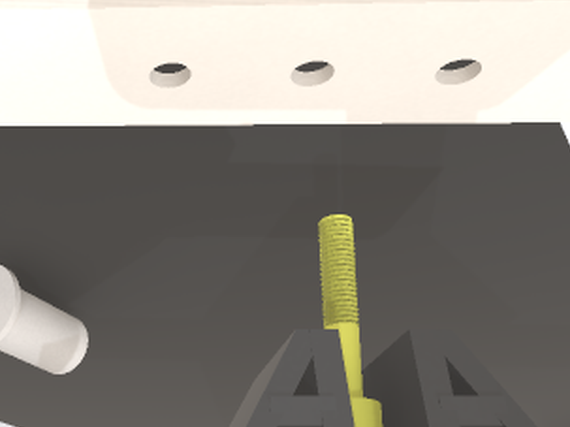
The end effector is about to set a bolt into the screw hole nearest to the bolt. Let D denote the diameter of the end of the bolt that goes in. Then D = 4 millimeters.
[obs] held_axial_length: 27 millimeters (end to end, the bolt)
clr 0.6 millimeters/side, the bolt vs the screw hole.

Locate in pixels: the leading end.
x=335, y=221
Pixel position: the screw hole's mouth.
x=312, y=74
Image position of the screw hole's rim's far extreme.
x=313, y=85
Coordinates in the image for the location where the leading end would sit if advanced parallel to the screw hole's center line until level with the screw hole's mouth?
x=327, y=83
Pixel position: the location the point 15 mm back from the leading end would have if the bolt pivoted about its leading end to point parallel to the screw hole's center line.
x=341, y=338
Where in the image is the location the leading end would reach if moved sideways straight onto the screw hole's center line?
x=319, y=213
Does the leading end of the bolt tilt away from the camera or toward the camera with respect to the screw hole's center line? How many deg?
0 deg
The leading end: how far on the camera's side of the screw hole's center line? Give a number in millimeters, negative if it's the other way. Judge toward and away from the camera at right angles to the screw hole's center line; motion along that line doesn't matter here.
-2.4
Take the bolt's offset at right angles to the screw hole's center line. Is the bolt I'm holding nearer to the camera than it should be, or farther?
It's farther than it should be.
